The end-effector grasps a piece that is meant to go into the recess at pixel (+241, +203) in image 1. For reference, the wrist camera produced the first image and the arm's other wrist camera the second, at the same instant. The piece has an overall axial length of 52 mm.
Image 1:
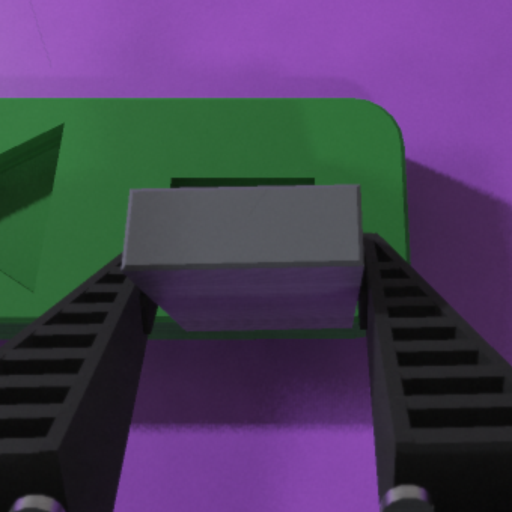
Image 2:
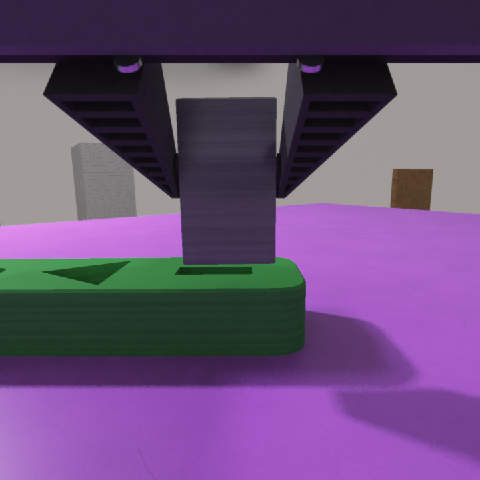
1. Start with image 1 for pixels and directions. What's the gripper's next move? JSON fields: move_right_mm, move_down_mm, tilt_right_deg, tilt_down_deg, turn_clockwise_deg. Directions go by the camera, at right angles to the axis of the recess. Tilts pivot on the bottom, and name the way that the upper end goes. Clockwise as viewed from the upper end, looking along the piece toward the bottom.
{"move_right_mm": -7.5, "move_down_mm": -21.6, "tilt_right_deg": 0, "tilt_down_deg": 0, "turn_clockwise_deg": 1}
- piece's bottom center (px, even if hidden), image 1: (270, 300)
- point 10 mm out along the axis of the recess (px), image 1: (236, 188)
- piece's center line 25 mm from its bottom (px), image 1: (260, 271)
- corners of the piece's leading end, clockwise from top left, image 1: (193, 276), (347, 273), (348, 325), (190, 328)
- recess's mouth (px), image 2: (214, 270)
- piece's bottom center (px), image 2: (229, 260)
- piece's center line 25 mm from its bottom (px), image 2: (228, 187)
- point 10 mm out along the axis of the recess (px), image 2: (214, 246)
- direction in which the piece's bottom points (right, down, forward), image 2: [0.01, 0.98, 0.18]
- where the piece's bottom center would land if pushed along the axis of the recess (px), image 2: (230, 287)
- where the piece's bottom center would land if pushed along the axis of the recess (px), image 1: (273, 309)
